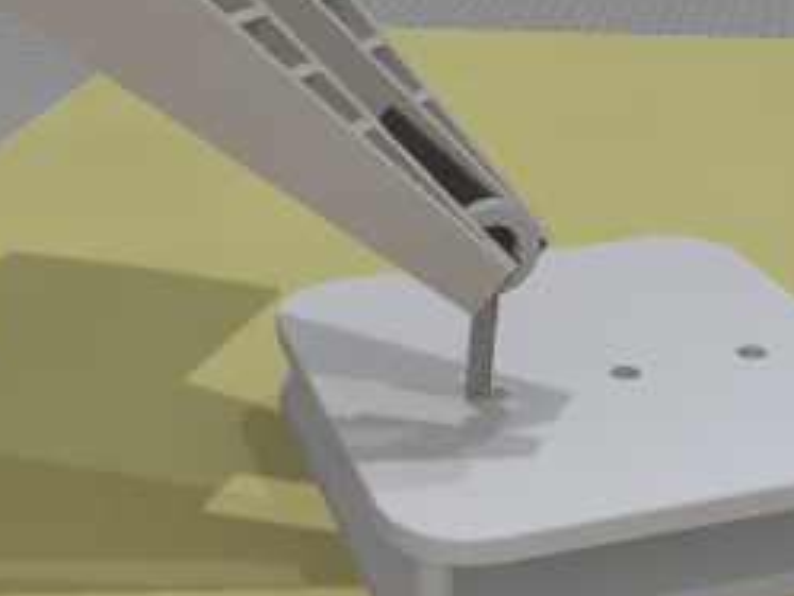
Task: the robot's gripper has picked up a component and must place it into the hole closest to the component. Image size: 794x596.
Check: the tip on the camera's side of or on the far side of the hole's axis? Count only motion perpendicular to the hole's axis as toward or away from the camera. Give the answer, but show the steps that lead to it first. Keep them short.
Tip at [476, 395], hole at [493, 393]
Gap along the axis ≈ 0.9 mm
Pushed straight in, it lands at [476, 400]
Its miss has a component of 6.4 px towards the camera
Scale that way ≈ 3.06 px/mm
Offset = 6.4 / 3.06 = 2.1 mm
Answer: Camera's side

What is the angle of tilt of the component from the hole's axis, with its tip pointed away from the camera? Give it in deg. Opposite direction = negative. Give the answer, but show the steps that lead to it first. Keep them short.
If it were straight, the component would be seen about 64° from end-on
It's seen about 63° from end-on
Its back end leans 64 - 63 = 1° towards the camera, so its tip points away from the camera
Answer: 1

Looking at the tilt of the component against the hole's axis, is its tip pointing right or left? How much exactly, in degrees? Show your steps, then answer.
Tip at [476, 395]
30 mm back along its center line: [495, 207]
If it were straight, that would be at [471, 205]
The difference has a component of 24.2 px right
At about 6.96 px/mm, that's 24.2 / 6.96 = 3.5 mm
Its back end leans asin(3.5 / 30) = 7° that way, so its tip points left
Answer: Left, 7°

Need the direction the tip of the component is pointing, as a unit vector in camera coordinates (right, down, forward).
[-0.08, 0.96, 0.28]
